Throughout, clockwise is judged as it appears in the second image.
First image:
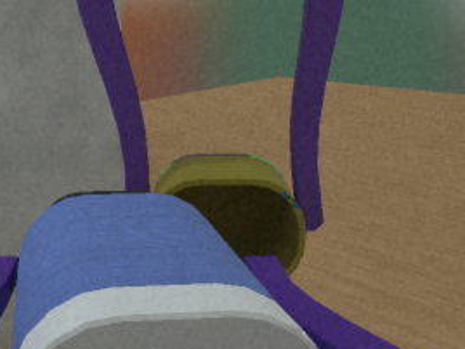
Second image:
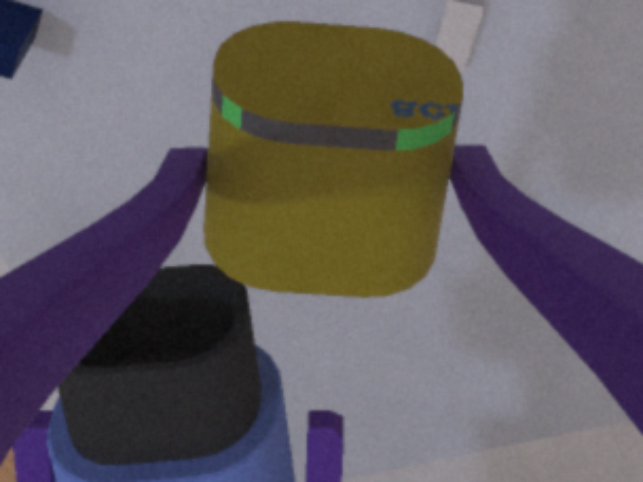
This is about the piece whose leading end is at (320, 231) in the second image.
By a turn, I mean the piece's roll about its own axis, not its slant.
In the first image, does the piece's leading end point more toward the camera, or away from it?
Toward
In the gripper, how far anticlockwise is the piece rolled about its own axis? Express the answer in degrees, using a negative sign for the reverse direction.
0
